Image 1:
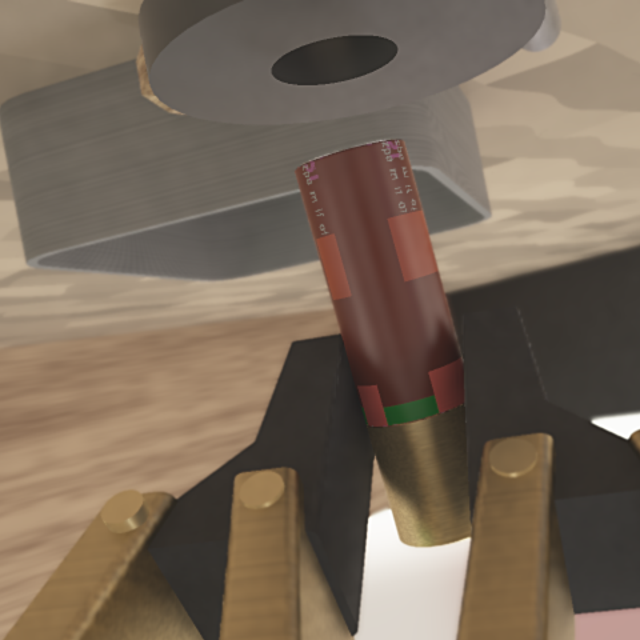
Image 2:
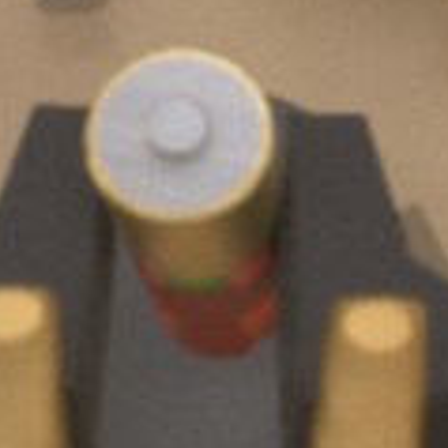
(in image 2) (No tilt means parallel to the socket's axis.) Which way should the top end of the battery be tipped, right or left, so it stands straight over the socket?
It should be tipped right.
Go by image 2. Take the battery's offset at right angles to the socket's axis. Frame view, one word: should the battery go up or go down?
up
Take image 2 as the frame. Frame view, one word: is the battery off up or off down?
down
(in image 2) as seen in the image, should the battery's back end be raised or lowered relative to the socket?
it should be lowered.
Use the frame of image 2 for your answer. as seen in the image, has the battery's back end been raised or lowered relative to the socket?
it's been raised.
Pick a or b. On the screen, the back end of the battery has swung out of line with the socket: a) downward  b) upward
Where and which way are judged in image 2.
b
